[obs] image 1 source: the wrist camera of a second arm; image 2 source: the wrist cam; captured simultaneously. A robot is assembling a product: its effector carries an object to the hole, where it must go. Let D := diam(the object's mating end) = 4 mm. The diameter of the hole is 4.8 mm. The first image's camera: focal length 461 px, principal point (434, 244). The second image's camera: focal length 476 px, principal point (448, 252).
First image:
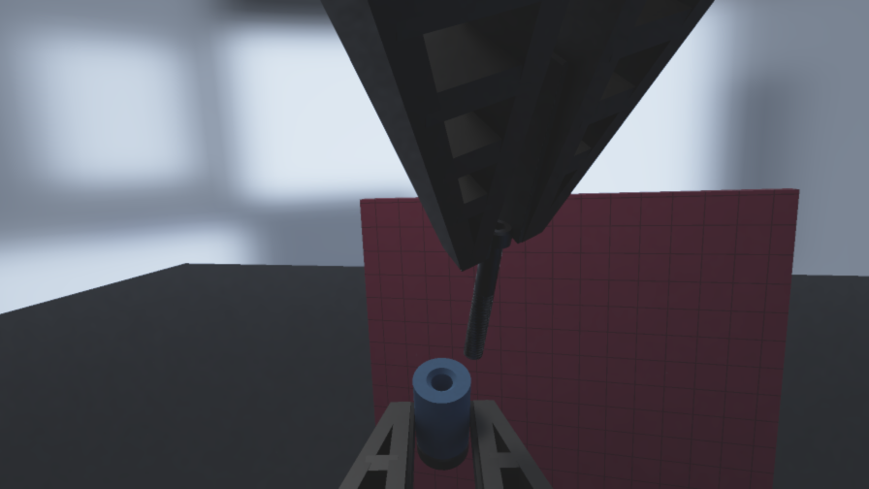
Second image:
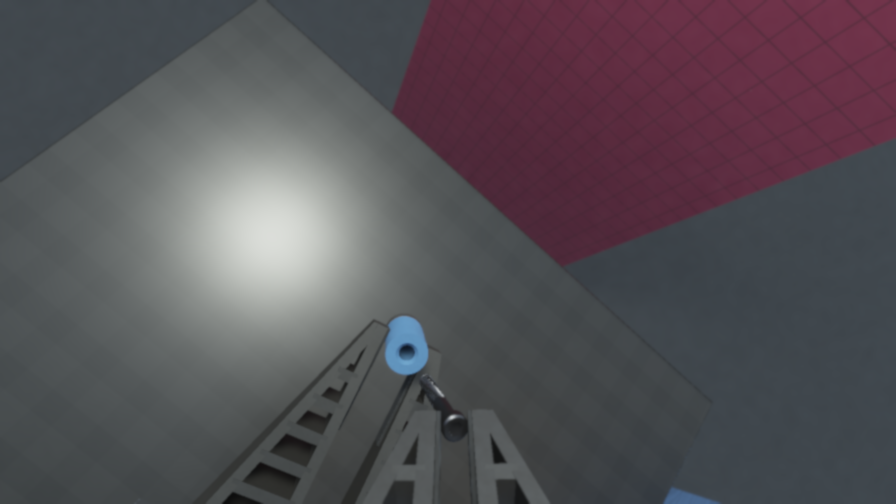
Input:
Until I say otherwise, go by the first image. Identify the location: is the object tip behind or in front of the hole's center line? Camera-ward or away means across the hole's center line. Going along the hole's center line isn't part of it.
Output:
in front

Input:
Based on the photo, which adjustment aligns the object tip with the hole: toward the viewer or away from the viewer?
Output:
away

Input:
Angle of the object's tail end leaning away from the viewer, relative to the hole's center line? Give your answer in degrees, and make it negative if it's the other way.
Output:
+5

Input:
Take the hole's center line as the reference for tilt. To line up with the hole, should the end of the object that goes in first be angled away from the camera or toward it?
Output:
away

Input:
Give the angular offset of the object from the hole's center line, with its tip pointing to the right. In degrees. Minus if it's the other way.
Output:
-7
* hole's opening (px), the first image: (441, 379)
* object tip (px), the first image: (472, 353)
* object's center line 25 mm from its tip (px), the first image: (492, 243)
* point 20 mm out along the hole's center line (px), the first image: (440, 307)
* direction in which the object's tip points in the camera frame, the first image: [-0.10, 0.88, 0.46]
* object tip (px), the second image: (425, 381)
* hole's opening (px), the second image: (407, 354)
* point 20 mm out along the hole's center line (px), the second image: (411, 380)
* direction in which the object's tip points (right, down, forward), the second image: [-0.28, -0.11, 0.95]
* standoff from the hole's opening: 9 mm
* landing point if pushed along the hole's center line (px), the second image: (422, 368)
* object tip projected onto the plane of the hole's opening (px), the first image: (471, 385)
